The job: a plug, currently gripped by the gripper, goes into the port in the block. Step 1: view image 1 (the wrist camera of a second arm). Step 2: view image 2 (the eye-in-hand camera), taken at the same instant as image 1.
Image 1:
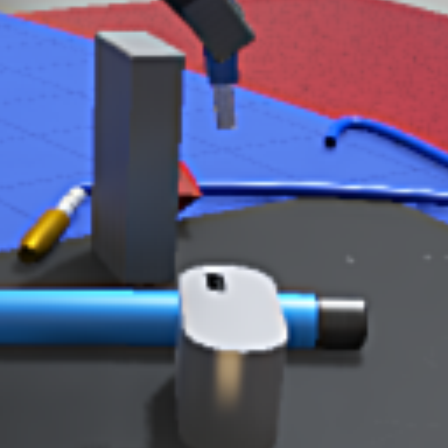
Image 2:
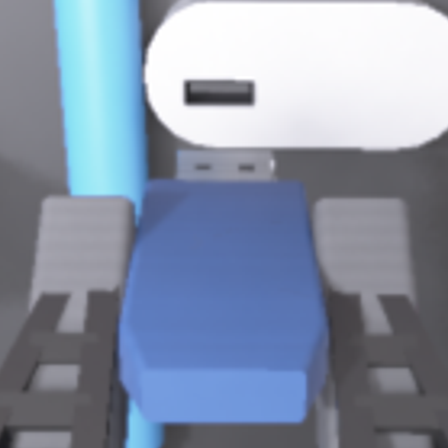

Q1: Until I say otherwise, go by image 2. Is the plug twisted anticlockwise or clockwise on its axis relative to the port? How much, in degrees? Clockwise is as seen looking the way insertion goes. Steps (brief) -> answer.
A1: Across its tip, its midline runs from (178, 165) to (271, 165)
Matched to the port, that would run from (178, 165) to (271, 165)
So it's rolled about 0°
So: 0 degrees
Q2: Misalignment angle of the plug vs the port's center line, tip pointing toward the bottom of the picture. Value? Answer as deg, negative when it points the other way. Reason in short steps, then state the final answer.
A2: Tip at (224, 165)
30 mm back along its center line: (224, 284)
If it were straight, that would be at (221, 249)
The difference has a component of 35.2 px toward the bottom of the picture
At about 9.19 px/mm, that's 35.2 / 9.19 = 3.8 mm
Its tail end leans asin(3.8 / 30) = 7° that way, so its tip points toward the top of the picture
So: -7
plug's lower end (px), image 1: (225, 123)
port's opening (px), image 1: (215, 282)
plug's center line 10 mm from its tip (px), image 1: (222, 84)
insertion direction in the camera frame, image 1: [-0.03, 0.86, 0.51]
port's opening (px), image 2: (219, 93)
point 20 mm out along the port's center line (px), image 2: (216, 121)
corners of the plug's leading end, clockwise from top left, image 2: (177, 149), (272, 149), (271, 181), (178, 181)
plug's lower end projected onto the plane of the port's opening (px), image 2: (228, 94)
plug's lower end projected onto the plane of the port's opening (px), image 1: (215, 284)
